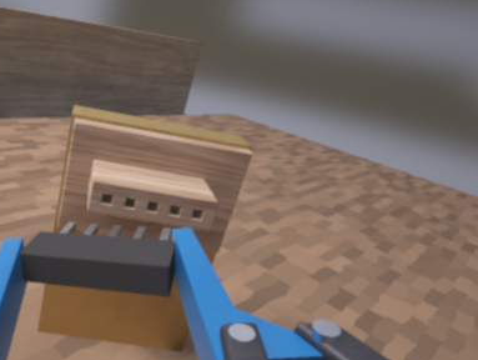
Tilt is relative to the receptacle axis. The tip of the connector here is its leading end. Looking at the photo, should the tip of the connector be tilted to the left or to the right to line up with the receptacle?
To the left.

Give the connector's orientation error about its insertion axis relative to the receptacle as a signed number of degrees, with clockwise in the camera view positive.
-14.3°

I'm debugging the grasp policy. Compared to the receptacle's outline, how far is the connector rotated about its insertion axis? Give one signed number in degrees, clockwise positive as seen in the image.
-14.3°

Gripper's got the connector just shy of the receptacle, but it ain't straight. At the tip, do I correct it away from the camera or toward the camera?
Toward

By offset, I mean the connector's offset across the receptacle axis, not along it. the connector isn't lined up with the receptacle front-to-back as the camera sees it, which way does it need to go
forward, toward the camera

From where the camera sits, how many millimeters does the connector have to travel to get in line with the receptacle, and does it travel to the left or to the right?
13 mm, to the right
